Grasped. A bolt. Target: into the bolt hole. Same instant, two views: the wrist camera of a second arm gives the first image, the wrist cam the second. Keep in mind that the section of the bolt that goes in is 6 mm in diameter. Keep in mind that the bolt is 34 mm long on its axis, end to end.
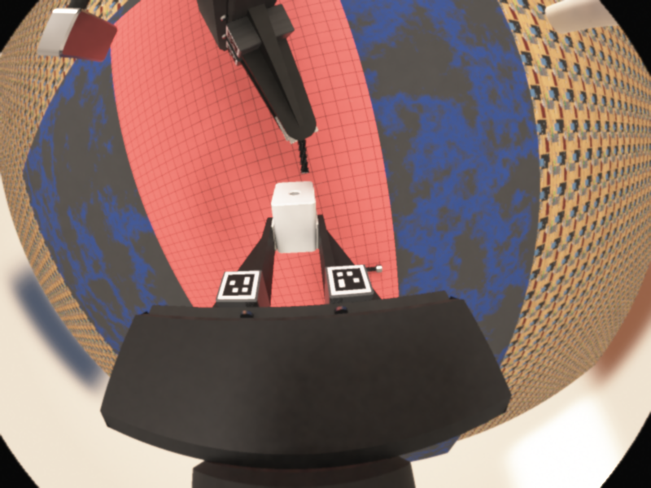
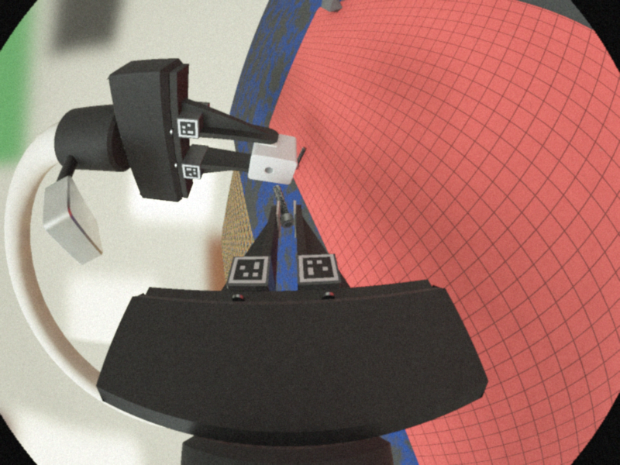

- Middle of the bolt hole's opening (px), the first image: (294, 192)
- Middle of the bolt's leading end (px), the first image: (305, 172)
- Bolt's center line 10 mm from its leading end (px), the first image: (303, 156)
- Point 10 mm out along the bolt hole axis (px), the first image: (293, 177)
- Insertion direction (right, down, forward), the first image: [0.01, 0.81, 0.59]
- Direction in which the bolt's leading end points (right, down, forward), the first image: [0.09, 0.92, 0.37]
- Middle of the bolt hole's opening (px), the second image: (268, 170)
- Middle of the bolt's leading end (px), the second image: (276, 187)
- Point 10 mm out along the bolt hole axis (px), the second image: (268, 180)
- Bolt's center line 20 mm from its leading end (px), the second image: (283, 208)
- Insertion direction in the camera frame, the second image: [-0.05, -0.85, 0.52]
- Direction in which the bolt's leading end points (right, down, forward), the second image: [-0.30, -0.82, 0.49]
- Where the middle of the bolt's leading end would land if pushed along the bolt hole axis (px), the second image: (277, 178)
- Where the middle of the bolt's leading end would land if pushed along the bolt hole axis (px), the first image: (305, 187)
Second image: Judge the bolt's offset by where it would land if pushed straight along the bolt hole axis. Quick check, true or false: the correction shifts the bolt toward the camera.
True
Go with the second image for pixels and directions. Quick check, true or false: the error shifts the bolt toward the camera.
False
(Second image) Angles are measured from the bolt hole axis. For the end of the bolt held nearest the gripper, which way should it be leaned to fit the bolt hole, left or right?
left
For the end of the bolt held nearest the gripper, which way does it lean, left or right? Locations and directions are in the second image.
right
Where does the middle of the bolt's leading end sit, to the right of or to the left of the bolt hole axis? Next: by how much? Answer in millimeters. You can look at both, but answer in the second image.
Right, 6.6 mm
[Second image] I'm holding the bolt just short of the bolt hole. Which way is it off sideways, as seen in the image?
Right.
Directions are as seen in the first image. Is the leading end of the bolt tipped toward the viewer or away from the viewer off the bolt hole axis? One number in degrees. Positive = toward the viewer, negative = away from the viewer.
14
